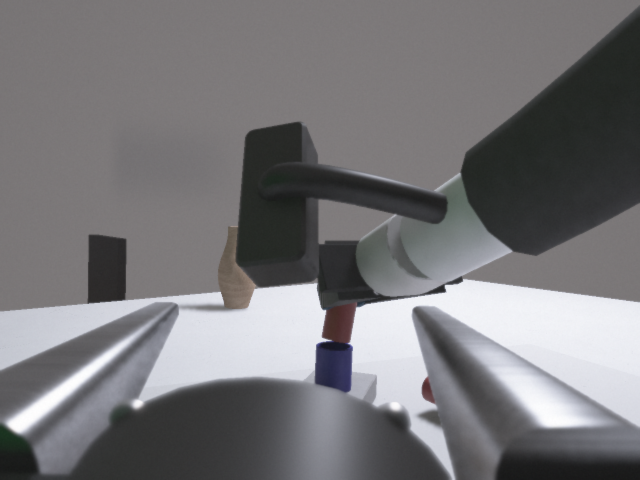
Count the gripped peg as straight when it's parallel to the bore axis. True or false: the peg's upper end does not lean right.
false
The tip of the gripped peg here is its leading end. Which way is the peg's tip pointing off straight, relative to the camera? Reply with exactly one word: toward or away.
toward
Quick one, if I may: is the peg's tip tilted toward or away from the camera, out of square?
Toward
